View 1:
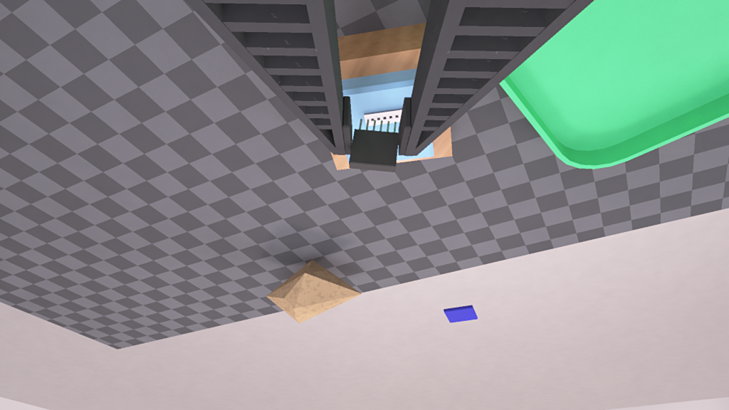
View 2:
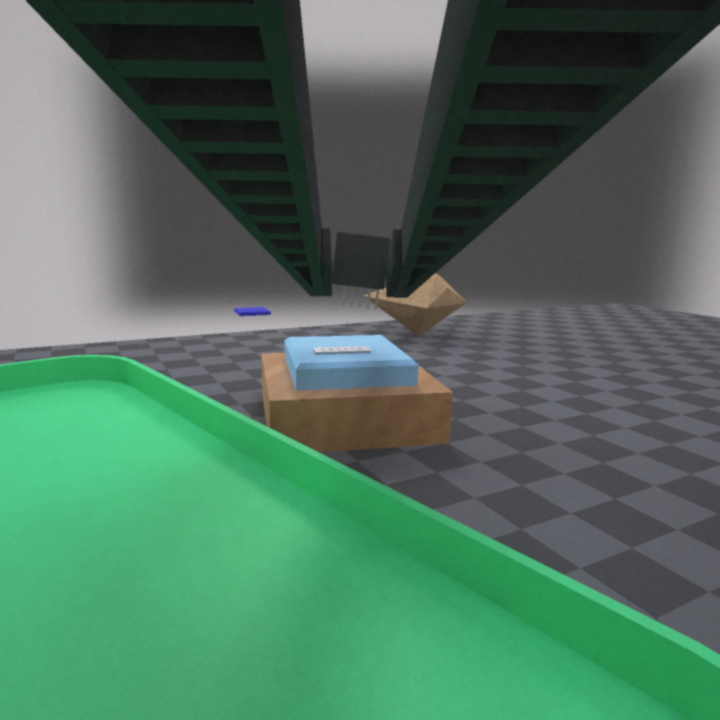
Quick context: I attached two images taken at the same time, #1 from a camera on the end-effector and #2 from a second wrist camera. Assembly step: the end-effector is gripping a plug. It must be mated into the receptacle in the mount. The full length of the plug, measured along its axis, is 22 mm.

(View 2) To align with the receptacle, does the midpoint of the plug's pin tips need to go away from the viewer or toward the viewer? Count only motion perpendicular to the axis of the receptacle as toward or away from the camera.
Away
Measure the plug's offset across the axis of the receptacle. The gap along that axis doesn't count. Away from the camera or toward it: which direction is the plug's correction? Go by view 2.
Away from the camera.
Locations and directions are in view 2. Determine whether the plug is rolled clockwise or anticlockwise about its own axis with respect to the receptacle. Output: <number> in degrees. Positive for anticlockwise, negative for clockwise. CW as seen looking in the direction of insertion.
-11
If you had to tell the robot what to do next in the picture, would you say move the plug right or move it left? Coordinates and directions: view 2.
I'd say move it left.
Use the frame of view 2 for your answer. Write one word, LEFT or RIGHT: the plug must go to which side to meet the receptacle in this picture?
LEFT
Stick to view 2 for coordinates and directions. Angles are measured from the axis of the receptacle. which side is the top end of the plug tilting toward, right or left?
right
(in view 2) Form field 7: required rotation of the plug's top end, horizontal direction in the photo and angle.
Left, 6°
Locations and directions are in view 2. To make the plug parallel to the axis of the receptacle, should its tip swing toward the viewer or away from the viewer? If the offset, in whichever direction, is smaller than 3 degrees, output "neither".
Away
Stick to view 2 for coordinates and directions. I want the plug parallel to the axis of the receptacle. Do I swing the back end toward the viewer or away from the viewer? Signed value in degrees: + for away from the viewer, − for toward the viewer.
-5
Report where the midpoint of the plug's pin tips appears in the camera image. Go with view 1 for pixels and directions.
(378, 120)
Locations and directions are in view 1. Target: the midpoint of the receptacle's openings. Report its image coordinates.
(387, 117)
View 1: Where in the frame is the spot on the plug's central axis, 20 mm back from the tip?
(372, 162)
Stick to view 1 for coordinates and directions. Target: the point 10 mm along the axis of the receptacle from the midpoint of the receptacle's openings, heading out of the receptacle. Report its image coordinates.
(388, 134)
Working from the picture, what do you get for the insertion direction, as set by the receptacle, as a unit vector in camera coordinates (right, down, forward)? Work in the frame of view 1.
[0.01, -0.79, 0.62]
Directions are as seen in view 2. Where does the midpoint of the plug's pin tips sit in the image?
(355, 307)
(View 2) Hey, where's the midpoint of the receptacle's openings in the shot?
(341, 349)
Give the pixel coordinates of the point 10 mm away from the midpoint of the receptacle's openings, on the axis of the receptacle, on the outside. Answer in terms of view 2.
(342, 320)
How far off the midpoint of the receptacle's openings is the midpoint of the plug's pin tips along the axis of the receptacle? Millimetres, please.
16.3 mm
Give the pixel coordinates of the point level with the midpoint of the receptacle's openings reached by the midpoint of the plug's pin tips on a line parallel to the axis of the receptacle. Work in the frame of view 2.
(354, 357)
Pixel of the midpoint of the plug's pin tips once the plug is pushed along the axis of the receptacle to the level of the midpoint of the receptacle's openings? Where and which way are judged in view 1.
(378, 93)
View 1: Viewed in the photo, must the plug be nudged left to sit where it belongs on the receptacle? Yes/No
No
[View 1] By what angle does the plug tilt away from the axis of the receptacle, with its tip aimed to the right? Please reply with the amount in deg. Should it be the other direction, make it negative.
6
